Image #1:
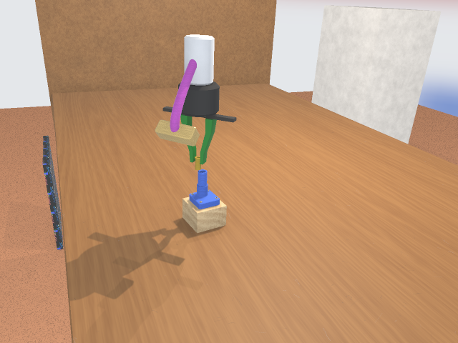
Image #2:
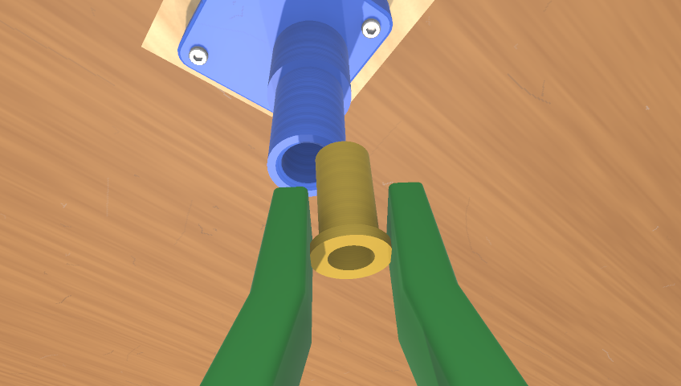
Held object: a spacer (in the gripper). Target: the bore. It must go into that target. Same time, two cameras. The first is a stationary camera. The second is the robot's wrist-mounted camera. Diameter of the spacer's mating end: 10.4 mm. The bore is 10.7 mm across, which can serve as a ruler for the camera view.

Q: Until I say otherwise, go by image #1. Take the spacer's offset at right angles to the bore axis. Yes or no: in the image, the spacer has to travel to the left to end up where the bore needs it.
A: No

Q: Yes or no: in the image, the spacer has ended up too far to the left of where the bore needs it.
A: Yes

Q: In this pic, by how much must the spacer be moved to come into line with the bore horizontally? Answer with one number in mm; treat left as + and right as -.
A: -8 mm

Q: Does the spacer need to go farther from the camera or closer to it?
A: Farther from the camera, by 1 mm.

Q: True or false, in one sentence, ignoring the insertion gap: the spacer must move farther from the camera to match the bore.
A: True, it must move farther from the camera.

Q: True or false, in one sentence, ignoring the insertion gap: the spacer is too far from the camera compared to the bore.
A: False, it is not too far from the camera.

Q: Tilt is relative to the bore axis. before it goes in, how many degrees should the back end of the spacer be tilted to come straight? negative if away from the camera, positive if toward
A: +9°

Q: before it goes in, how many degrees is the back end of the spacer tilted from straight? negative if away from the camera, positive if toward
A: -9°

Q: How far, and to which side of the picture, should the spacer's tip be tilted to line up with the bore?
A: 3° to the right
